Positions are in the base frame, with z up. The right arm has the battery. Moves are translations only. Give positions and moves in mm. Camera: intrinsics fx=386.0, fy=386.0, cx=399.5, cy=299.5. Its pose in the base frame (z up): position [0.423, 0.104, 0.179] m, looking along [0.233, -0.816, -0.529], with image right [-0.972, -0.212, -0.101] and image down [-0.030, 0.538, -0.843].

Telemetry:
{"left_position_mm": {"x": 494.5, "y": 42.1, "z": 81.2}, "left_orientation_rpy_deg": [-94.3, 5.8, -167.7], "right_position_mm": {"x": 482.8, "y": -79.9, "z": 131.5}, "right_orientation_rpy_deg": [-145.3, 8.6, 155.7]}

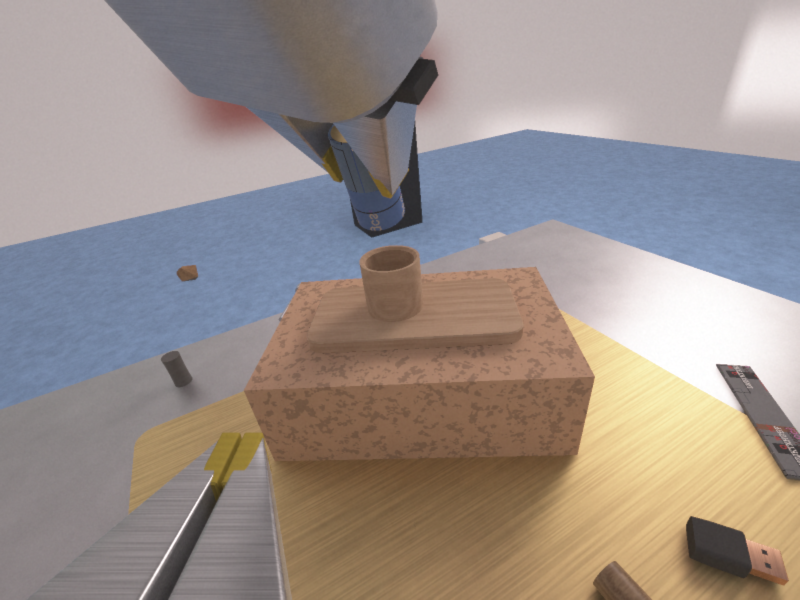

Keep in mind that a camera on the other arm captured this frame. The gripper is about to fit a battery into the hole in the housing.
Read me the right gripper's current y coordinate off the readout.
-79.9

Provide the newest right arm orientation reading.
[-145.3, 8.6, 155.7]

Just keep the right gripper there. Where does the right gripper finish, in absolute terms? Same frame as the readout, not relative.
{"x": 482.8, "y": -79.9, "z": 131.5}
